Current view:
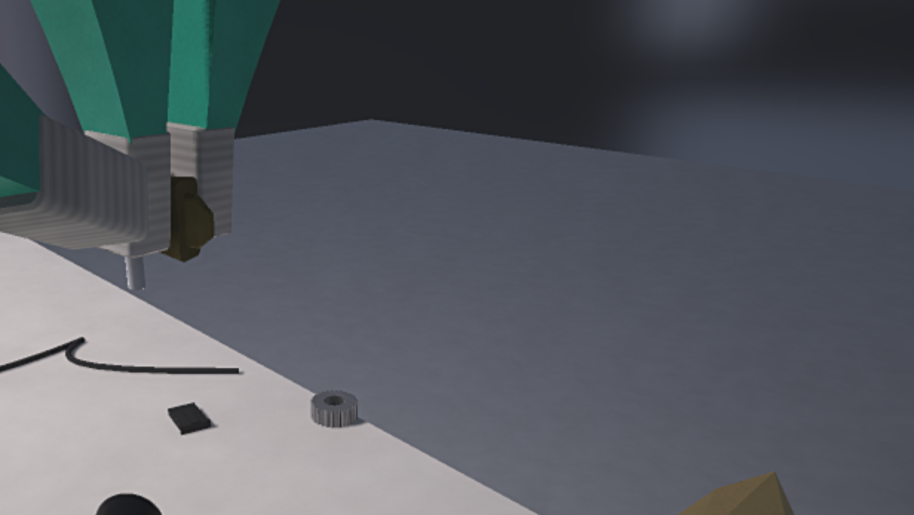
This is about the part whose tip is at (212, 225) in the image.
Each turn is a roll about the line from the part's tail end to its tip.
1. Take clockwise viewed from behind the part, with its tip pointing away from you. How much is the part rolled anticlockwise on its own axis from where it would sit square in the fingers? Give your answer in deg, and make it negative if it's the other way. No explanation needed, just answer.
-6

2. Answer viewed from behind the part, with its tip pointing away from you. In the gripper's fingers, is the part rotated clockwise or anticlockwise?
clockwise

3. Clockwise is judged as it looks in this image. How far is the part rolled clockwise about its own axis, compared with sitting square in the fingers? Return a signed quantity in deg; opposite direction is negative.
-6

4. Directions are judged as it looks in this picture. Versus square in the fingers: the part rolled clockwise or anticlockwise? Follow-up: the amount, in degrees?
anticlockwise, 6°
